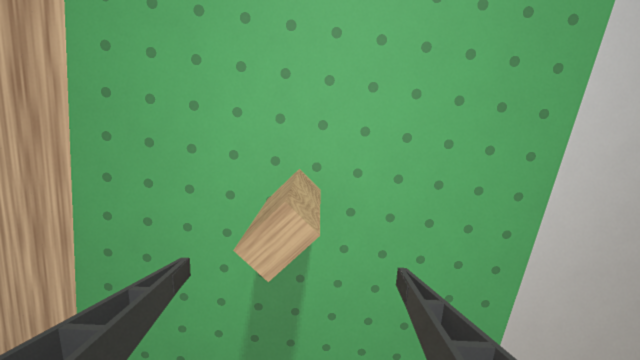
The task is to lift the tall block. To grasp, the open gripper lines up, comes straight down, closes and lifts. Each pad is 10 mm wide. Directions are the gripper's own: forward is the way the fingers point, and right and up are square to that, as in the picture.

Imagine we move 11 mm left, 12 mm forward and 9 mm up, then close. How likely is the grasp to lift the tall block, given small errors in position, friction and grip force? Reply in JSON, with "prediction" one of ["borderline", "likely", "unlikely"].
{"prediction": "borderline"}
